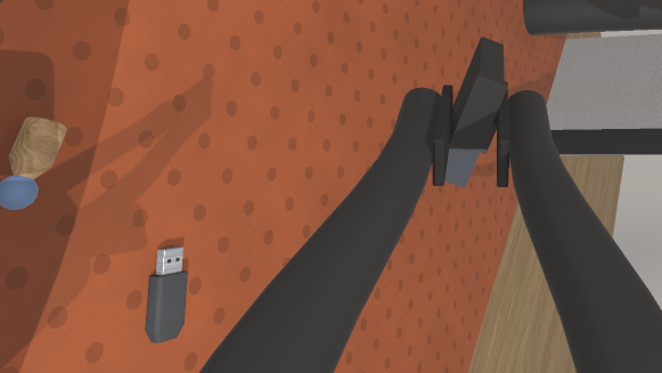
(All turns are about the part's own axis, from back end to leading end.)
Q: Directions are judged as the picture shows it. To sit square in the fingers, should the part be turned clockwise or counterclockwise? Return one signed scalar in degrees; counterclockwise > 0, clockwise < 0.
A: 20
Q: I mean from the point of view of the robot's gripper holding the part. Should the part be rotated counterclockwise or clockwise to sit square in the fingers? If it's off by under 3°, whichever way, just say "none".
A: counterclockwise
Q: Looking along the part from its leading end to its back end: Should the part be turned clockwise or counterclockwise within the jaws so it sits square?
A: clockwise
